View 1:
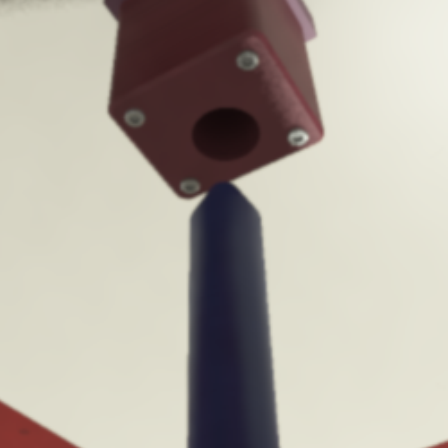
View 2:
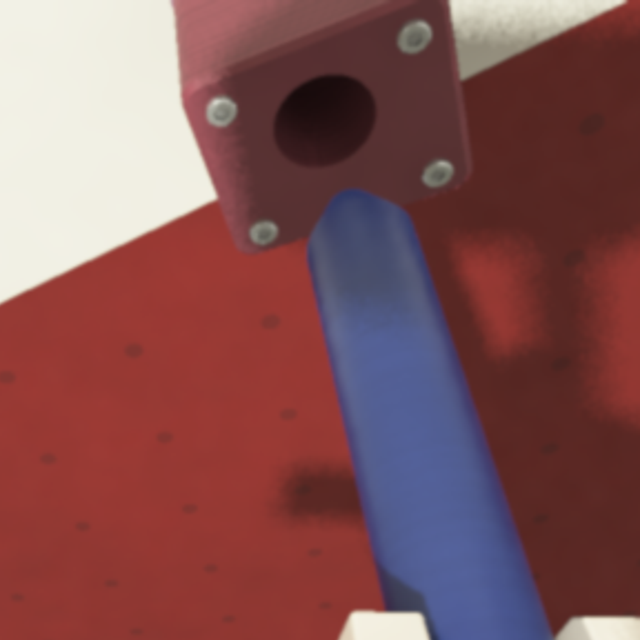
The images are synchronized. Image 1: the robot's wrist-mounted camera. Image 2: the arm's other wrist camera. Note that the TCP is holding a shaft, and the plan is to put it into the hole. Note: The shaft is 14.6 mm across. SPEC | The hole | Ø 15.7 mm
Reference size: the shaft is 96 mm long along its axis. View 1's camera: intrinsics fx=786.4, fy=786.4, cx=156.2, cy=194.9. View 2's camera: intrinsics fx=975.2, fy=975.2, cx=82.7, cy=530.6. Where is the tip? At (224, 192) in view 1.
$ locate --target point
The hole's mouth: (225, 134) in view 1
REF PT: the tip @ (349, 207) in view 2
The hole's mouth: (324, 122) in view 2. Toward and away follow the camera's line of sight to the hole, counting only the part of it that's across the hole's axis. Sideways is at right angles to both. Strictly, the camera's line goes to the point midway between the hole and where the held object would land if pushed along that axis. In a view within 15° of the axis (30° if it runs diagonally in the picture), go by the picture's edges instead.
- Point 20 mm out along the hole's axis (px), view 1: (229, 194)
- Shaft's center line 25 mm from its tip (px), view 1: (227, 285)
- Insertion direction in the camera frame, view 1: [0.03, -0.68, 0.74]
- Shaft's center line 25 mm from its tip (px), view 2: (381, 325)
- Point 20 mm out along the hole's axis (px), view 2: (342, 202)
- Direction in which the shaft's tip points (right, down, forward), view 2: [0.00, -0.80, 0.60]
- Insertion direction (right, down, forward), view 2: [0.01, -0.81, 0.58]
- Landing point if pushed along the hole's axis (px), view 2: (330, 127)
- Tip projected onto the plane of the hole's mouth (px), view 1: (220, 132)
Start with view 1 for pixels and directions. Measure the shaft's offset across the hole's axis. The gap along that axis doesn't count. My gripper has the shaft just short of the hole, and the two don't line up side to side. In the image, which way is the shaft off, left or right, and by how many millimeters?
Left, 1 mm
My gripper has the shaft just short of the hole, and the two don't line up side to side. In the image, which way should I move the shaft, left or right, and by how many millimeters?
Right, 1 mm
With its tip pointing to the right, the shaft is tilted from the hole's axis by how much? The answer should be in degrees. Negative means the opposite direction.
+1
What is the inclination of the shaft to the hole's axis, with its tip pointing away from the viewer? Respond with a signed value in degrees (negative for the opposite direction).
-1
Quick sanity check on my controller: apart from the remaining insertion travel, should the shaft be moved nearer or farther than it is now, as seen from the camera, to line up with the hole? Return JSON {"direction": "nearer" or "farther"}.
{"direction": "farther"}
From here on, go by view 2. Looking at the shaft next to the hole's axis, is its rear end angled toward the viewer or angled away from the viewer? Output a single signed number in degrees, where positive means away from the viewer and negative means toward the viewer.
-1
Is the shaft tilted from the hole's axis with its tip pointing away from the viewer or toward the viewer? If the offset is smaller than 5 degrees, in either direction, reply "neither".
neither
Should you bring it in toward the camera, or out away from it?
In toward the camera
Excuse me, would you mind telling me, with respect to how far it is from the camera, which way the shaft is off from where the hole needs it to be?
Too far from the camera
